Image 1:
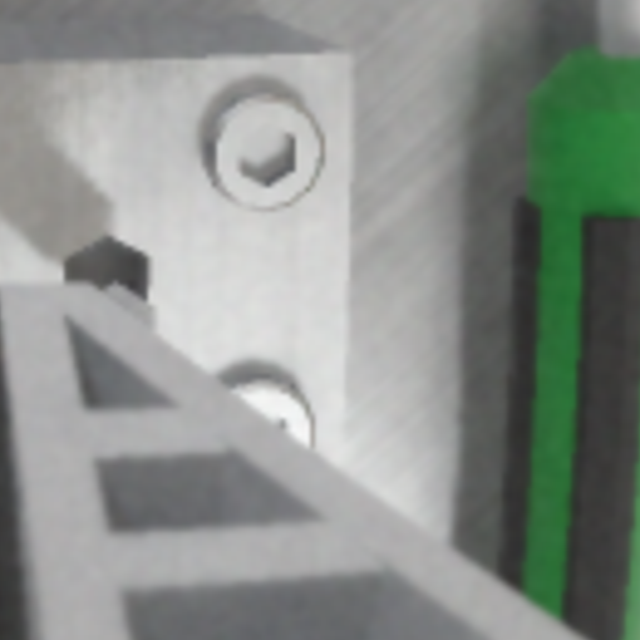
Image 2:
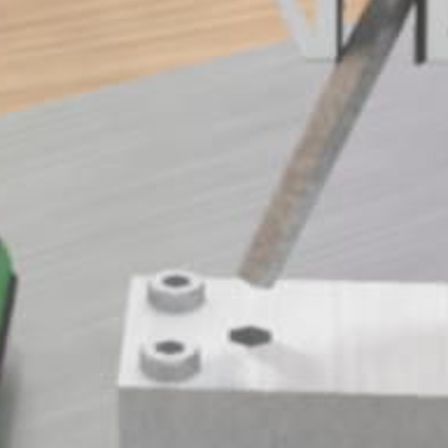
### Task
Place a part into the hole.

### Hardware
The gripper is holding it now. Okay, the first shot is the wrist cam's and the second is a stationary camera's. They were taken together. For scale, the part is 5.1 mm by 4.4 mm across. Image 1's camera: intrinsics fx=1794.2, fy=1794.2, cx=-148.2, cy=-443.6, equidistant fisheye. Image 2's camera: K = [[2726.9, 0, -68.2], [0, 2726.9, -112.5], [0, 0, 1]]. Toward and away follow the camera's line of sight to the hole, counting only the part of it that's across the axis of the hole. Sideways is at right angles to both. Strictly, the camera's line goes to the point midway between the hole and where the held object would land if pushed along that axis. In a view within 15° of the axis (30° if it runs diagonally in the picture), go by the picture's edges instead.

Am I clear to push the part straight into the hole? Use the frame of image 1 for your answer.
No. Swing the part's tail end 18.5° right and 14.6° away from the camera, pivoting on its tip. Move the part 0.07 cm right and 0.06 cm toward the camera. Then slide it straight in.
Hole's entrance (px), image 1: [106, 281]
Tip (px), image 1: [116, 326]
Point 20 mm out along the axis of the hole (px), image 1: [162, 379]
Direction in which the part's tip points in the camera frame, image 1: [0.40, 0.21, 0.89]
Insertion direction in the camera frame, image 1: [0.01, 0.16, 0.99]
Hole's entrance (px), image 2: [250, 336]
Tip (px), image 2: [253, 278]
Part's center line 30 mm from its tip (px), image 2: [362, 60]
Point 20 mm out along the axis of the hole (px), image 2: [250, 175]
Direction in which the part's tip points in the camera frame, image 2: [-0.35, 0.86, 0.38]
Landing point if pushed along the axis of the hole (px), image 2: [253, 333]
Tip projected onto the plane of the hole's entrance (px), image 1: [99, 295]

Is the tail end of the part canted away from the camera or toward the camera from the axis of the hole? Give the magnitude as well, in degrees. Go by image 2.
Toward, 4.3°

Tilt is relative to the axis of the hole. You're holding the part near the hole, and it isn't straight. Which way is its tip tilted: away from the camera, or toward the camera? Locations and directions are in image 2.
away
